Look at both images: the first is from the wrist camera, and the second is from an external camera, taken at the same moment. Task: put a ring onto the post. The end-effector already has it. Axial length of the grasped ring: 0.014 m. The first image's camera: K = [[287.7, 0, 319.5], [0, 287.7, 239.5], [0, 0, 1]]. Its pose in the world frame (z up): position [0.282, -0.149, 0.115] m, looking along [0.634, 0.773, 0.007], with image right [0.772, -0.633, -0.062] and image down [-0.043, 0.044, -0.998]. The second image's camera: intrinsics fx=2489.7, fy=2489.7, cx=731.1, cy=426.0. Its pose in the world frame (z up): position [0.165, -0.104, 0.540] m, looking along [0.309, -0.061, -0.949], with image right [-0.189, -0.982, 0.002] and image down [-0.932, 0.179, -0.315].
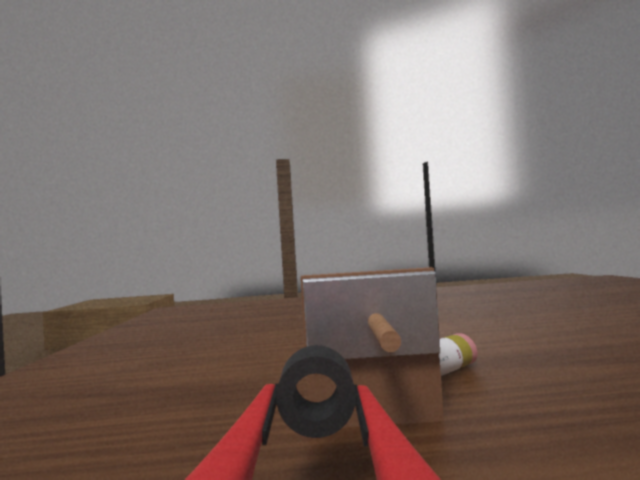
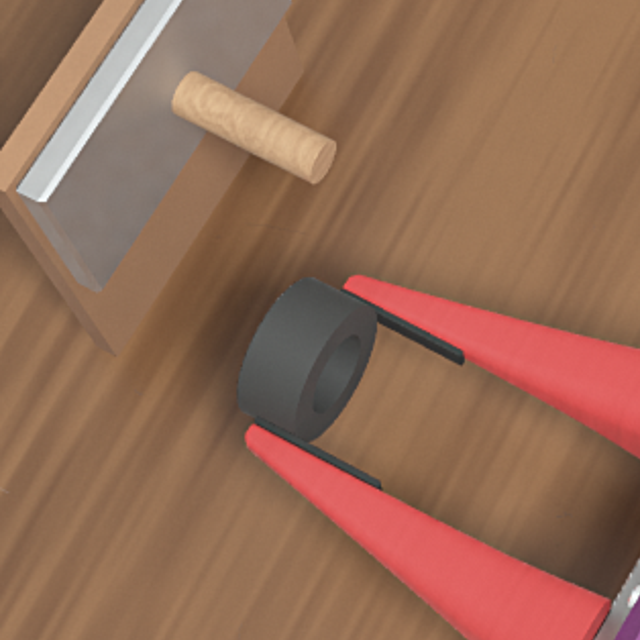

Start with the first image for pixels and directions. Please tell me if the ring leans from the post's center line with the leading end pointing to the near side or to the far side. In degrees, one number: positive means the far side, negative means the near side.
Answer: 2
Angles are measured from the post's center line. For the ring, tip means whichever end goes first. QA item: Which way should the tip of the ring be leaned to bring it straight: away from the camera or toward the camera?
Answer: The tip should be leaned 2° toward the camera.
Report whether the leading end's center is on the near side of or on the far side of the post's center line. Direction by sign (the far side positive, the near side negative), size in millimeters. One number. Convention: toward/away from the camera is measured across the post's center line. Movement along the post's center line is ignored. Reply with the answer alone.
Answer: 3.4
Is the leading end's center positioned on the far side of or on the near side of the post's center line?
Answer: Far side
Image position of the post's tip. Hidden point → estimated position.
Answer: (390, 341)
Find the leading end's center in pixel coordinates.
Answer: (316, 380)
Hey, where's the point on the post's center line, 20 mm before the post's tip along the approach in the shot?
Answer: (402, 358)
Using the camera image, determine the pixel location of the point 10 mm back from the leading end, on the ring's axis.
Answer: (316, 392)
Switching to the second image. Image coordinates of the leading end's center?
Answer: (278, 345)
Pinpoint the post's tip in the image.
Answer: (323, 162)
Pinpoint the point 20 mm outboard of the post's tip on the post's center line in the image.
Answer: (406, 204)
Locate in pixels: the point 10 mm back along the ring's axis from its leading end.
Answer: (319, 366)
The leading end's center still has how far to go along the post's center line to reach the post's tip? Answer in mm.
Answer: 8.9 mm
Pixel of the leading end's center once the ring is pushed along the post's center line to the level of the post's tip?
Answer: (242, 326)
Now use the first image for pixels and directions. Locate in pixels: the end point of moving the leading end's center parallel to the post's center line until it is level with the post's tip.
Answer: (316, 371)
